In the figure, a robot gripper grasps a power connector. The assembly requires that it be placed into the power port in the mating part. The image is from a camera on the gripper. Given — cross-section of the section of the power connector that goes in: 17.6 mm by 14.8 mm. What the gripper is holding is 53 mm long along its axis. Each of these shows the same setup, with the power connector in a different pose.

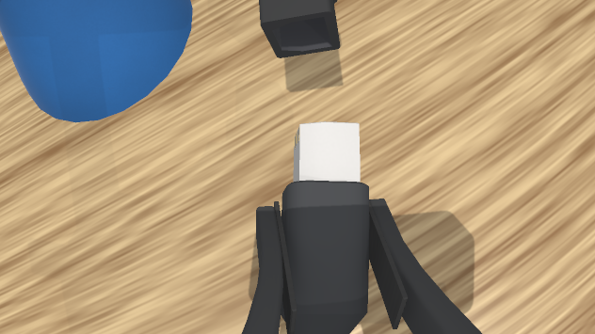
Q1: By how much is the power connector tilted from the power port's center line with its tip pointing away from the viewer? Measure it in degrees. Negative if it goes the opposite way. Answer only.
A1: 0
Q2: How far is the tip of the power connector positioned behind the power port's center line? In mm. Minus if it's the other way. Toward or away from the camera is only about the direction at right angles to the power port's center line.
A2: -0.5
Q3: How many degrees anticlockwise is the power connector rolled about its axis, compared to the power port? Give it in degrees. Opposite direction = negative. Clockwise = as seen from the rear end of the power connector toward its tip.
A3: -18
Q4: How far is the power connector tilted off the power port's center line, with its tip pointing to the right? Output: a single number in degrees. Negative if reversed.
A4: 5
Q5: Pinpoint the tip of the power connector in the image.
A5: (324, 131)
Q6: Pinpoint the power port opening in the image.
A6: (302, 36)

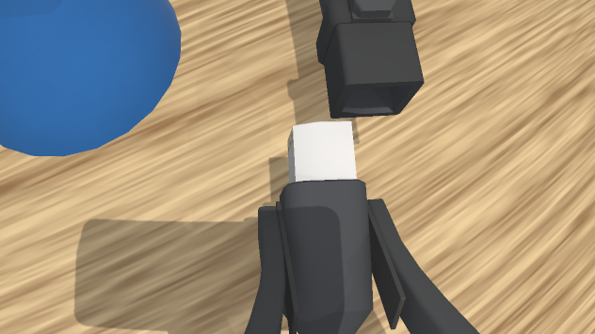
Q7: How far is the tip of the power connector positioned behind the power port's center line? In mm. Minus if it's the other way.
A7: 6.1
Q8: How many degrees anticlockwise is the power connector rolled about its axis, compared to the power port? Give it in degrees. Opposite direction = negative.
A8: -1
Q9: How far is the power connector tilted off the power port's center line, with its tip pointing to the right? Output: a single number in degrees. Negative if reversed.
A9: 1
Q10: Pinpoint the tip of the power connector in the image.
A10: (317, 132)
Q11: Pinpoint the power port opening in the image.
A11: (375, 101)

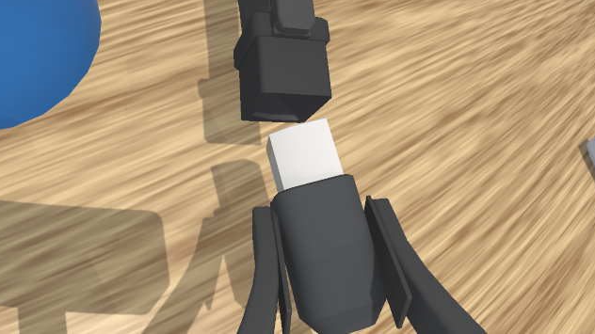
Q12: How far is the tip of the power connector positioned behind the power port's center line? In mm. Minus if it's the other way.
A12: -5.2
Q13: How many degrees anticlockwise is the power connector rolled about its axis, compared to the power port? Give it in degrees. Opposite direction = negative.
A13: 13
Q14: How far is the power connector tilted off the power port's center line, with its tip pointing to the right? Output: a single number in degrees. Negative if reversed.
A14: -12
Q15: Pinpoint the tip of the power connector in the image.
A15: (293, 134)
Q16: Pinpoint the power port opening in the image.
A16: (284, 109)

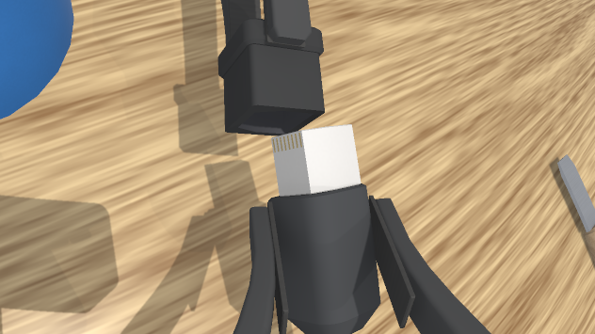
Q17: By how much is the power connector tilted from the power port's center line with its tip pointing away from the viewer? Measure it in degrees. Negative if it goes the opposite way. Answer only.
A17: -13
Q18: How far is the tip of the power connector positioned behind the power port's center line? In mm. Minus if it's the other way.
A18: -3.5
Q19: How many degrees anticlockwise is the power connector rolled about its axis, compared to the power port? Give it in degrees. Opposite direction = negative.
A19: -12
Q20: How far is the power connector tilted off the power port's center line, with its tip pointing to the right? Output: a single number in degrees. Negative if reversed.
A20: -5
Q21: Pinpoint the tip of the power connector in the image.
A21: (307, 131)
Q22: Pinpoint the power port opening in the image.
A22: (273, 122)

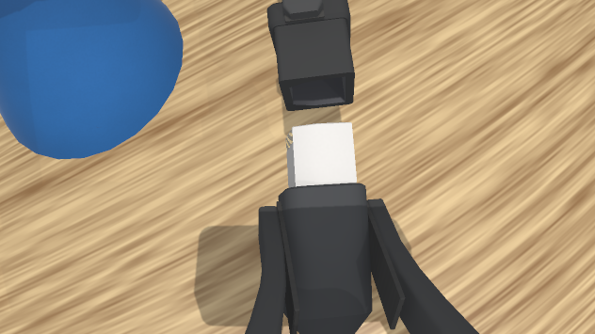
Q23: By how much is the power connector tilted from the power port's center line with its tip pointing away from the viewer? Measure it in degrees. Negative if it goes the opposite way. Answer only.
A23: -5
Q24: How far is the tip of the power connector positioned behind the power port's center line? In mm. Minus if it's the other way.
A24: -4.4
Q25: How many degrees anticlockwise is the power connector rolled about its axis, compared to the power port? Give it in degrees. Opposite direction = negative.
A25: -13
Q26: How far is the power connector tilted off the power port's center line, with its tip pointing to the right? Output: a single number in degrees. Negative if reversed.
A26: 1
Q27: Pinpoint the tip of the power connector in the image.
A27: (316, 131)
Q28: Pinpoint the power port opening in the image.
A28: (318, 93)

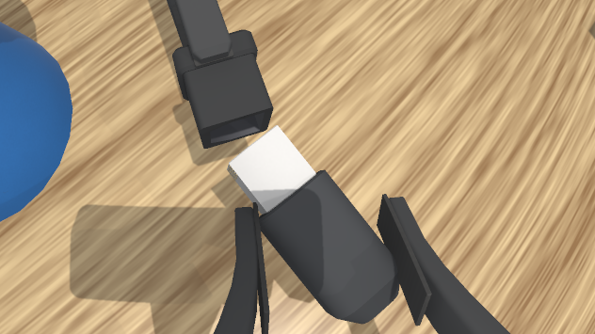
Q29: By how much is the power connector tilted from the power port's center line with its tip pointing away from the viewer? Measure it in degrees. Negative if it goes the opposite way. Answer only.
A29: -7
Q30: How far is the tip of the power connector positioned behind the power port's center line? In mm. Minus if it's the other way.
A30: -11.1
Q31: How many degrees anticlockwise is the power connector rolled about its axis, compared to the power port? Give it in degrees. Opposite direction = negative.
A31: 0
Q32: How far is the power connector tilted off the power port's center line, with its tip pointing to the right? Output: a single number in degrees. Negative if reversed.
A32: -20
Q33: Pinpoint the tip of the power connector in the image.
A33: (250, 148)
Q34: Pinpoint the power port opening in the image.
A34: (236, 129)

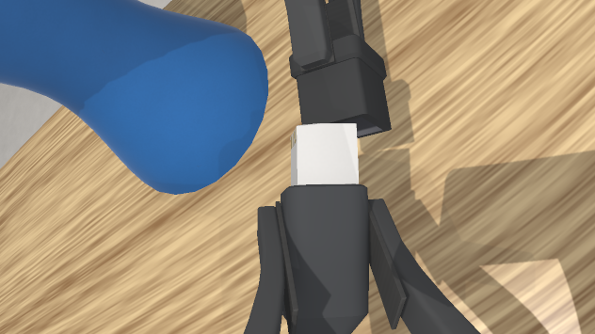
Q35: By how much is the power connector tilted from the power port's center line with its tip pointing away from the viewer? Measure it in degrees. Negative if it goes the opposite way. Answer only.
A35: -2
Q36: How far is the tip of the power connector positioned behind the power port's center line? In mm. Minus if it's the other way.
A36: -15.4
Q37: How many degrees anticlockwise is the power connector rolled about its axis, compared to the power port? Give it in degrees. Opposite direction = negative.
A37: -36
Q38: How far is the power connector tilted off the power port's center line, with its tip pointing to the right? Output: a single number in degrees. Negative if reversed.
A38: 5
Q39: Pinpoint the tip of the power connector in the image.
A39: (321, 131)
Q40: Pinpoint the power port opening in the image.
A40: (348, 130)

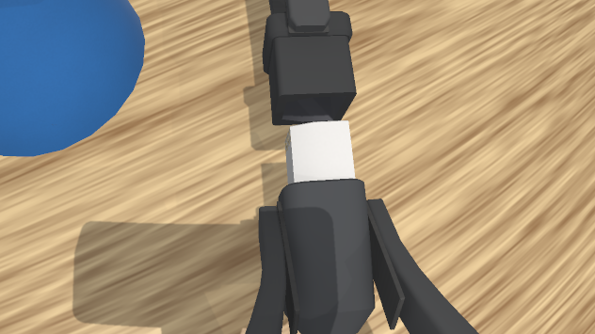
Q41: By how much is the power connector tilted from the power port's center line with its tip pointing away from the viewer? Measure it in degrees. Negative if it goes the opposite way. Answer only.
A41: 0
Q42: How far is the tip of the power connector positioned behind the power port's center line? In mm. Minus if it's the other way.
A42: 0.0
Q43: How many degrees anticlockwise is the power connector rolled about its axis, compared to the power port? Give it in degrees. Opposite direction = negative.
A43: 0
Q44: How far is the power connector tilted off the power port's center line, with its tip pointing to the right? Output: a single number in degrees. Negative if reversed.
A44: 0
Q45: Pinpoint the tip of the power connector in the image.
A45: (314, 132)
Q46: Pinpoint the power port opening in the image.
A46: (312, 110)
